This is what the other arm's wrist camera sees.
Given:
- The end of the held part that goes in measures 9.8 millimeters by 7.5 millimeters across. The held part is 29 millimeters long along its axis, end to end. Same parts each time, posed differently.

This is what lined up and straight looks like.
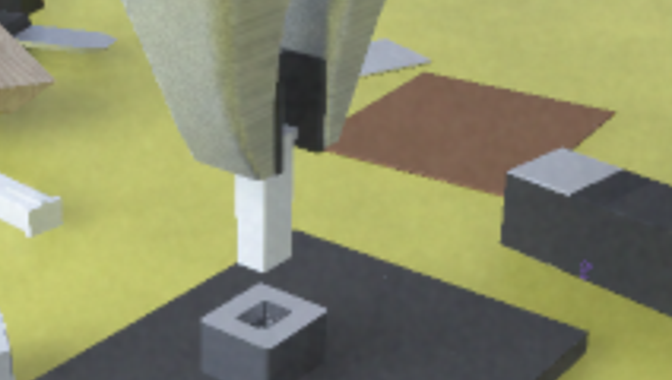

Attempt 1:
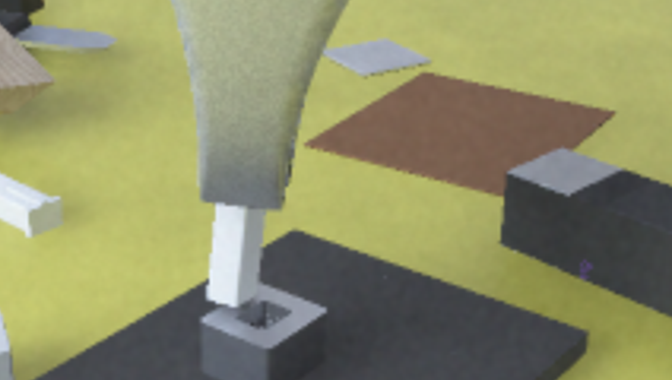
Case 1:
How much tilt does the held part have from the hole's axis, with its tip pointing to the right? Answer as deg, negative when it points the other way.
-6
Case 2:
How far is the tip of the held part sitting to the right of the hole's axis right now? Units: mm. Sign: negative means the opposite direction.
-6.9
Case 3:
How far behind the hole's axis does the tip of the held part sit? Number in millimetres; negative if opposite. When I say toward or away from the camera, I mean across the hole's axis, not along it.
5.8
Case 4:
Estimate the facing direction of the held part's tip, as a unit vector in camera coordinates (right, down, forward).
[-0.09, 0.95, 0.29]
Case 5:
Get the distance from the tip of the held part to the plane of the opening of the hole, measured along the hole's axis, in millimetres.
1.0

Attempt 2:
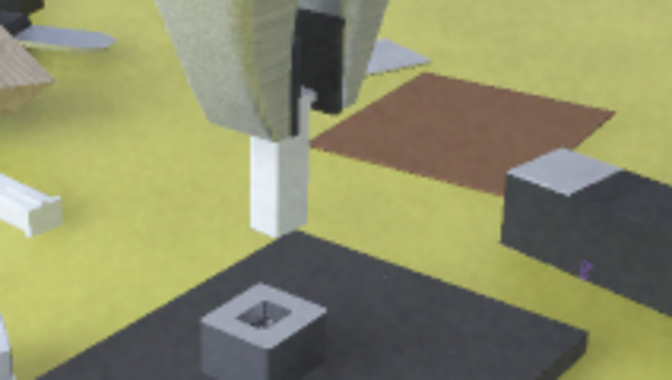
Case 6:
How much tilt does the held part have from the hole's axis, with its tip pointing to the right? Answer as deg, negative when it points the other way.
0
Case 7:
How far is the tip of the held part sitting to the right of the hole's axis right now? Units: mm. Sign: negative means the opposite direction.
3.0
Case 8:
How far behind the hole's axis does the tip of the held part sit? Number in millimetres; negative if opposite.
-1.3
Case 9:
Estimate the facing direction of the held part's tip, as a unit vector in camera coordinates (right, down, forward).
[0.01, 0.91, 0.42]
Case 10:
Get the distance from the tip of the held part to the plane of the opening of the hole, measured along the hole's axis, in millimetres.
21.8

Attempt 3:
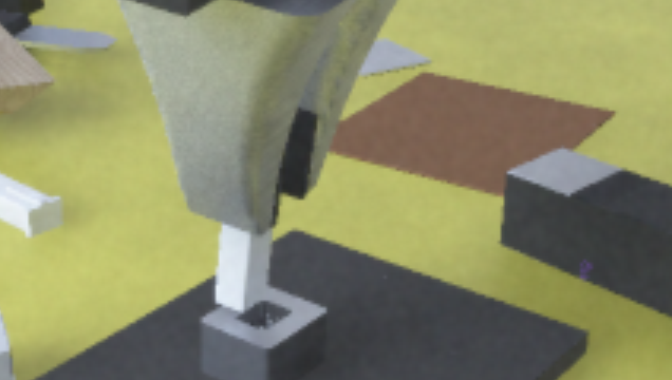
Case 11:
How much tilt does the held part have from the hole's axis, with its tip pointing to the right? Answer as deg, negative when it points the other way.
-5
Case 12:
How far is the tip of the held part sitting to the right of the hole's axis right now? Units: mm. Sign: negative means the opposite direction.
-5.1
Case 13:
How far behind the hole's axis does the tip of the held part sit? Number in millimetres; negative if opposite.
4.6
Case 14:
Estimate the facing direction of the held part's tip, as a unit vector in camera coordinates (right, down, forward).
[-0.07, 0.89, 0.46]
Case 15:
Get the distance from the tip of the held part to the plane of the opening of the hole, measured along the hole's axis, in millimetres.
1.3
